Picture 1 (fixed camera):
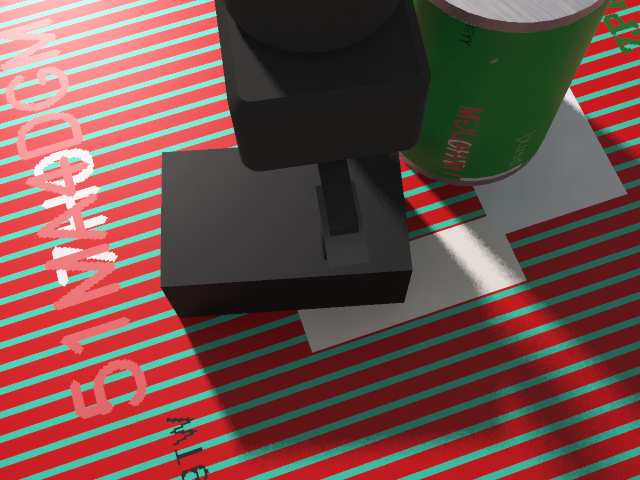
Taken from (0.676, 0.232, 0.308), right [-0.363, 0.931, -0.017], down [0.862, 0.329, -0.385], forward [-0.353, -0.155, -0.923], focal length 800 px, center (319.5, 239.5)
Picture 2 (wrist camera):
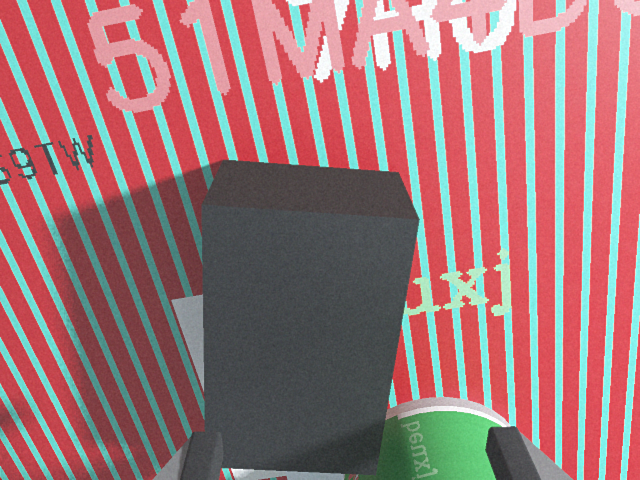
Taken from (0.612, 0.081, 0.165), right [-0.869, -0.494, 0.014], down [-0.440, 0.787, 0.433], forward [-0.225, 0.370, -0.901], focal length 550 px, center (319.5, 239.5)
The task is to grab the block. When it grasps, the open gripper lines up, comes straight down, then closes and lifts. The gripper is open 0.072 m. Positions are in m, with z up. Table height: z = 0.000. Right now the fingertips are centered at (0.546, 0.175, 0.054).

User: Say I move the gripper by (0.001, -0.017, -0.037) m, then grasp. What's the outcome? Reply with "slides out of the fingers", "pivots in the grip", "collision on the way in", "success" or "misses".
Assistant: collision on the way in
